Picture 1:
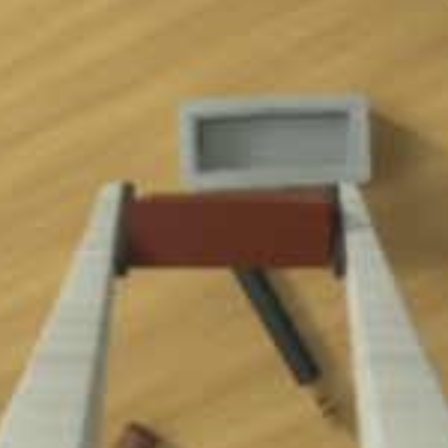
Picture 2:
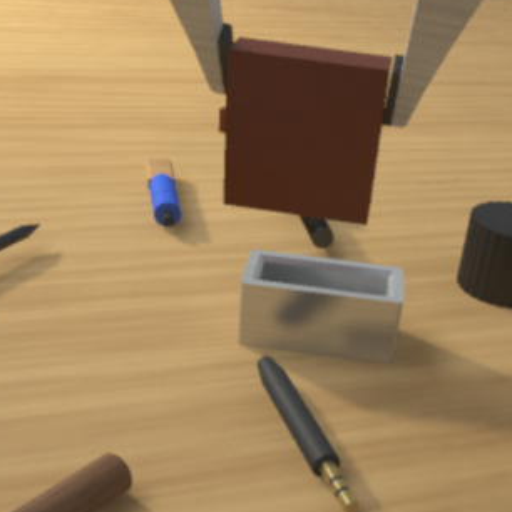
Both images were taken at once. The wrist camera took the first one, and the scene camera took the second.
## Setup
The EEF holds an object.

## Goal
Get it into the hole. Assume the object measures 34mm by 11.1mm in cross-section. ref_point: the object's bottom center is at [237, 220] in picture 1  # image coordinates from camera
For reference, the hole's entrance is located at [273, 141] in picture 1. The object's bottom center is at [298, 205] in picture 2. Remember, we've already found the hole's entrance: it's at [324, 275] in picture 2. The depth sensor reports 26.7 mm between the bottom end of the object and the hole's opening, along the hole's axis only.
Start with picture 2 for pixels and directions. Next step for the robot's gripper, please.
Tilt the object's rear end 2° to the far side, pivoting on its bottom. Roll it 3° counterclockwise, as seen from its rear end. Shift the object 8.6 mm right and 16.6 mm to the far side. Then slide it straight in.
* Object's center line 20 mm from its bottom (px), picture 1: [233, 227]
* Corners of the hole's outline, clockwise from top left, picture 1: [195, 117], [349, 111], [352, 165], [198, 171]
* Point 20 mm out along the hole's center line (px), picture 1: [273, 136]
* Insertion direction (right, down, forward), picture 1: [-0.02, -0.11, 0.99]
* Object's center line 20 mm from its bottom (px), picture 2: [305, 124]
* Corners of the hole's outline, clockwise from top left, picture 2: [264, 257], [388, 272], [388, 294], [257, 277]
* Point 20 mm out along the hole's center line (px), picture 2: [332, 207]
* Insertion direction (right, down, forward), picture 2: [-0.10, 0.85, 0.52]
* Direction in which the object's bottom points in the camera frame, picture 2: [-0.09, 0.83, 0.55]
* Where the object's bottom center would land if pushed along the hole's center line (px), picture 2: [289, 301]
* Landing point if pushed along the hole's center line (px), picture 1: [242, 216]
